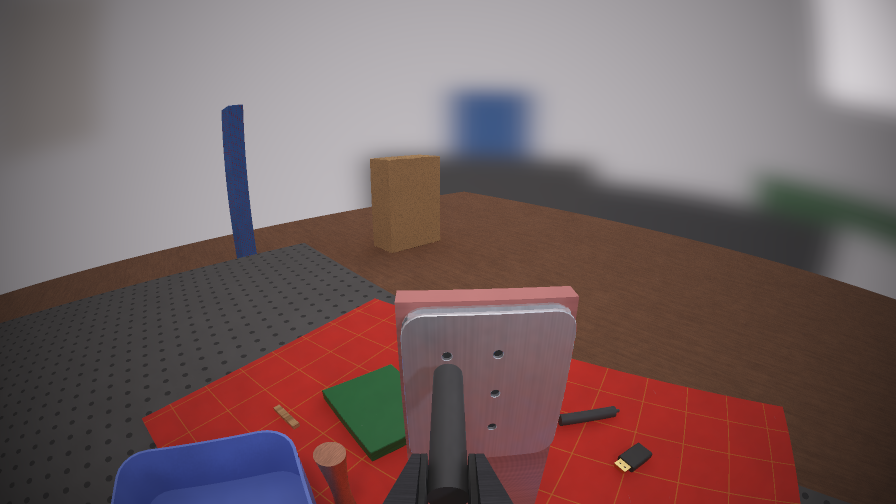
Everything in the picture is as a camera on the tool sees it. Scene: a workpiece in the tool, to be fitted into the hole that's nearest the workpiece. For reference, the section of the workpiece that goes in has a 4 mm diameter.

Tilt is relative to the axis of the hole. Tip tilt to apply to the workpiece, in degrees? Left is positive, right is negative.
+3°
